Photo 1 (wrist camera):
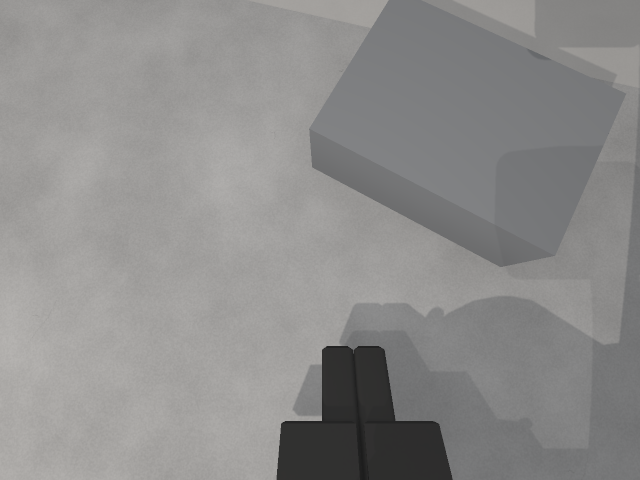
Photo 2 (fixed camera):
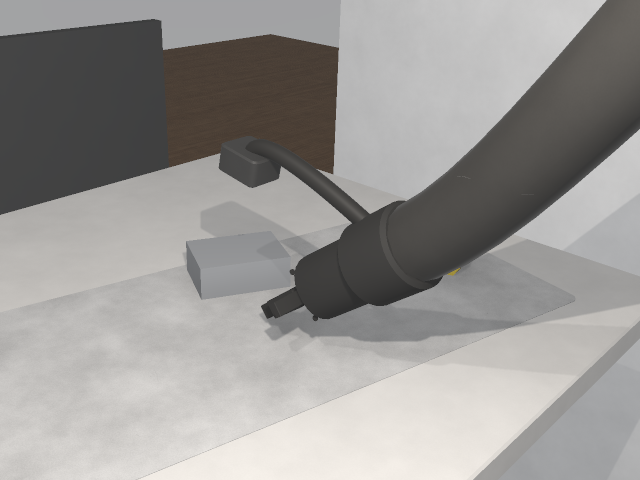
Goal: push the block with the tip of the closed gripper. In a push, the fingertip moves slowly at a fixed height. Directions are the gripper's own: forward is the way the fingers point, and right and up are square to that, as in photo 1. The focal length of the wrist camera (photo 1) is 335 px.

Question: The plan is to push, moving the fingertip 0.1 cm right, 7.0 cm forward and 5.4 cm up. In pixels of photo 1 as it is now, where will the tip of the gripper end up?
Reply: (350, 117)

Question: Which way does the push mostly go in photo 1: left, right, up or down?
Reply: up

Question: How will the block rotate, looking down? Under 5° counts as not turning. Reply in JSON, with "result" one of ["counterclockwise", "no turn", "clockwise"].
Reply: {"result": "clockwise"}

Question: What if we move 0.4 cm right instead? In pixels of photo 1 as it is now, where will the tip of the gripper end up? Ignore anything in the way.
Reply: (362, 353)

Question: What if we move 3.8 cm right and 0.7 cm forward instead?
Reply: (458, 335)
